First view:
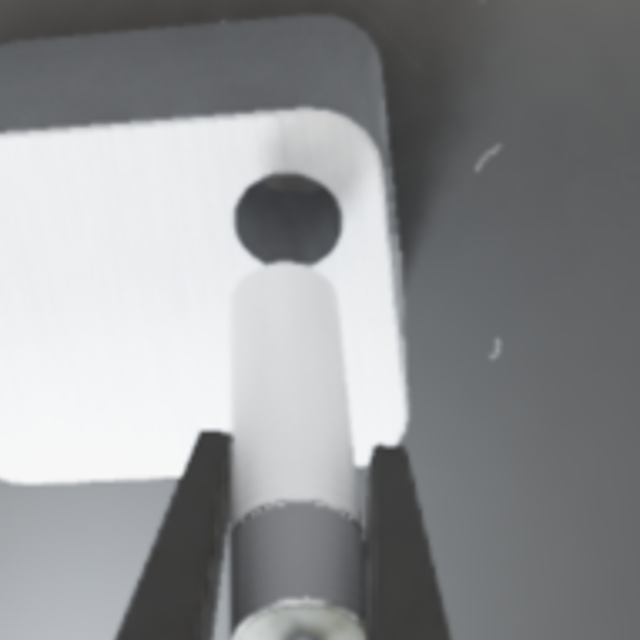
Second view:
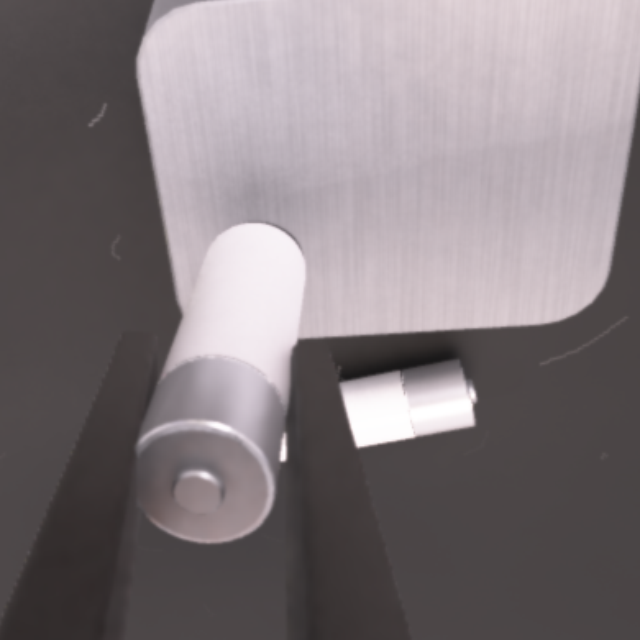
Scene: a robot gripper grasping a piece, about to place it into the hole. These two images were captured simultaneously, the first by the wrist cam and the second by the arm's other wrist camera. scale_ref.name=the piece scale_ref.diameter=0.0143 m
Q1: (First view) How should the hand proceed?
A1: Tilt the piece's rear end 6.3 degrees left and 9.7 degrees to the near side, pivoting on its tip. Shift the piece 0.6 mm left and 6.1 mm to the near side. Then push it straight in.
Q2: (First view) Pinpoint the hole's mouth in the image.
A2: x=287, y=221
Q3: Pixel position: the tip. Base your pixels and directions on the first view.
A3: x=283, y=303
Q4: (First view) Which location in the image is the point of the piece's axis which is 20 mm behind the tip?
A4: x=290, y=420
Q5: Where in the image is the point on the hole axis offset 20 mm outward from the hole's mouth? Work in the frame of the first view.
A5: x=278, y=301
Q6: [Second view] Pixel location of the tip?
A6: x=254, y=269
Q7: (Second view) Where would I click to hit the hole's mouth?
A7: x=255, y=262
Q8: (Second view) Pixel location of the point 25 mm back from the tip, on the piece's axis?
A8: x=232, y=355
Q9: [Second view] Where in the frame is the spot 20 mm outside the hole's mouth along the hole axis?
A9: x=253, y=344
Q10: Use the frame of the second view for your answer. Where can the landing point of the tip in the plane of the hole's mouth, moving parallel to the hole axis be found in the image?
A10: x=255, y=228
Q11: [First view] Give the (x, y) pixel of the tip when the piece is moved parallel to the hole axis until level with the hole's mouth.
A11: x=288, y=262
